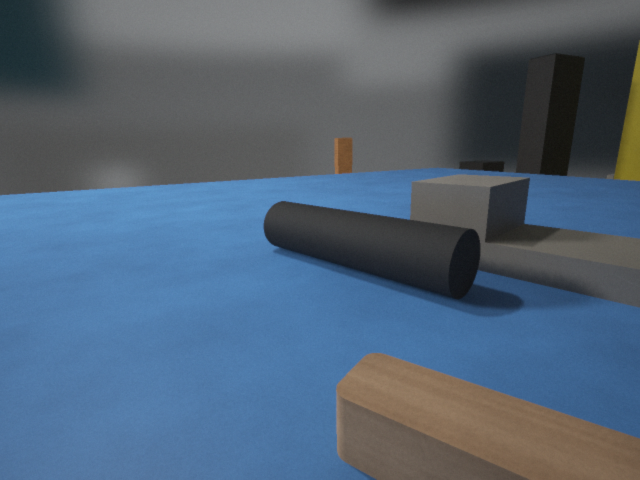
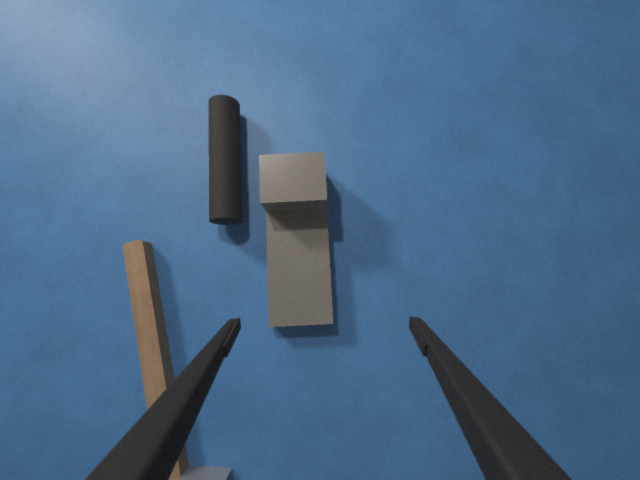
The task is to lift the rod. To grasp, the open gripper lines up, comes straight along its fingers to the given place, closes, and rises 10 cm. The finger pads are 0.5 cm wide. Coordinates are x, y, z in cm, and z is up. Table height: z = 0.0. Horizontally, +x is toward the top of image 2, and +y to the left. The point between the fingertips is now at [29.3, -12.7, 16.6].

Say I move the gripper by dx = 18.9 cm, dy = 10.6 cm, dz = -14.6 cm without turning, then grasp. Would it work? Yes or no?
Yes

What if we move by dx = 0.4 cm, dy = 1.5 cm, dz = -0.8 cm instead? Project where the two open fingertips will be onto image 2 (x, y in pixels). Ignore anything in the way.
[211, 311] and [367, 310]

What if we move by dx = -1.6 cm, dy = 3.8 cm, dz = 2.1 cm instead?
[100, 381] and [308, 380]

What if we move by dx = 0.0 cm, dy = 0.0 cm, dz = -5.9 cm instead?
[267, 310] and [380, 310]

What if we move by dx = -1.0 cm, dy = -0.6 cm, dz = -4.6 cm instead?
[274, 332] and [397, 332]

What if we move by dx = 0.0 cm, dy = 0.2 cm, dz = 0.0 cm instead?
[235, 322] and [403, 321]

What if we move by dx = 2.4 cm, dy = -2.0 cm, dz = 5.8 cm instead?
[261, 235] and [575, 233]
